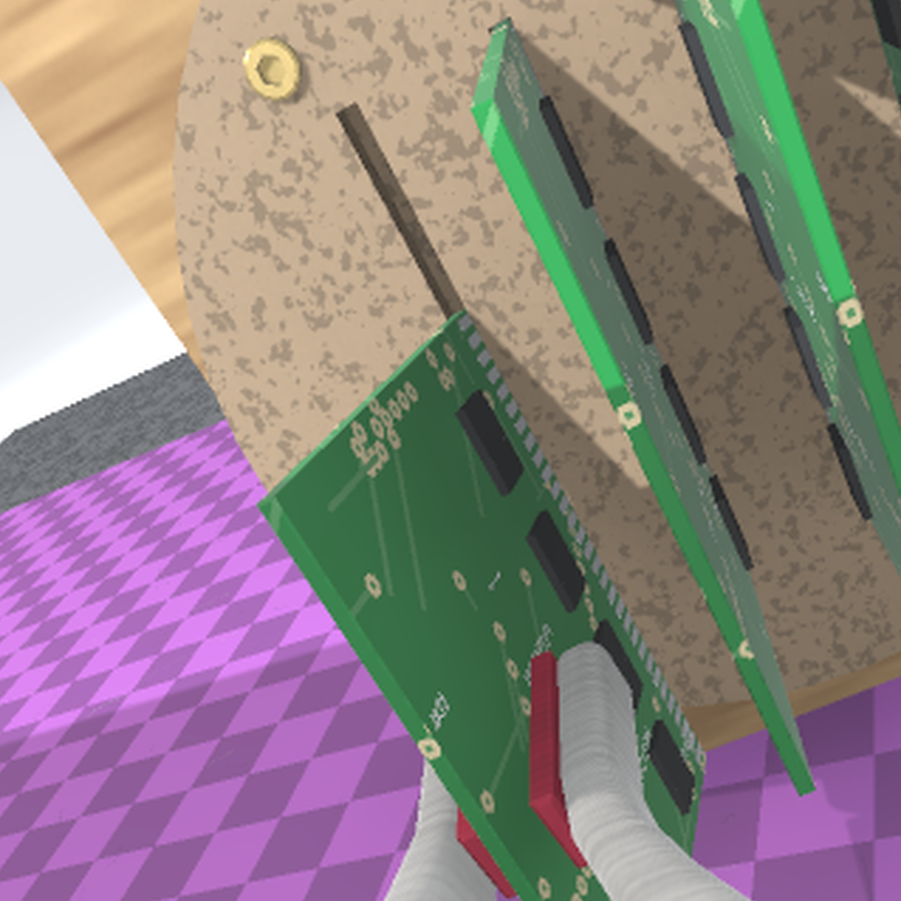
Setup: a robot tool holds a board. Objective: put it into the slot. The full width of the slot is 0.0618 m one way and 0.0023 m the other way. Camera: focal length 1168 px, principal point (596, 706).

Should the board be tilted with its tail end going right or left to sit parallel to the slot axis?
right
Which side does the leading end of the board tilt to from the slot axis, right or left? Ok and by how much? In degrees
right, 11.7 degrees
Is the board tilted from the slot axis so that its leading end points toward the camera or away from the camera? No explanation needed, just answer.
away
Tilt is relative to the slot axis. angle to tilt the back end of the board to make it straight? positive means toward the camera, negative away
-2.4°
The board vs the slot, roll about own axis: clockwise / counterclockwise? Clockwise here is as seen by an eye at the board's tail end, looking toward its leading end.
counterclockwise
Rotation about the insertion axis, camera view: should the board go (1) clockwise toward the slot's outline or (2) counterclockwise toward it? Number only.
1
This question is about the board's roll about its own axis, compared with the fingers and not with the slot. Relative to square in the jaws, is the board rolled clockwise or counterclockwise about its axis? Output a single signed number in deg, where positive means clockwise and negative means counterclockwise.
1.3
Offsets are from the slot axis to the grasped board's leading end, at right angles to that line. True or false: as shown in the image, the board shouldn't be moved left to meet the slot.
False
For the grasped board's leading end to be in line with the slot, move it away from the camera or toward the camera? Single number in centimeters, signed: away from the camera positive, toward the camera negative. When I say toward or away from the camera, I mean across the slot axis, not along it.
-1.81
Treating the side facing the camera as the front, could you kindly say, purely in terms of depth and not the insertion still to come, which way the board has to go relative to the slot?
Toward the front
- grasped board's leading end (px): (591, 555)
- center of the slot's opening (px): (497, 390)
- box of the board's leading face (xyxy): [458, 316, 703, 753]
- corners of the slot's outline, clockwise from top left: (336, 116), (357, 105), (621, 602), (604, 610)
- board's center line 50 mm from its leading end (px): (488, 820)
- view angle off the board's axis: 27.0 degrees
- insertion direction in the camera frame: [-0.04, -0.58, 0.82]
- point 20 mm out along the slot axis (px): (491, 465)
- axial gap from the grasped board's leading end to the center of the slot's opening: 0.43 cm
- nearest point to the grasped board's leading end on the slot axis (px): (496, 404)
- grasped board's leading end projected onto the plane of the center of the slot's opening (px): (590, 538)
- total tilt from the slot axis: 12.0 degrees
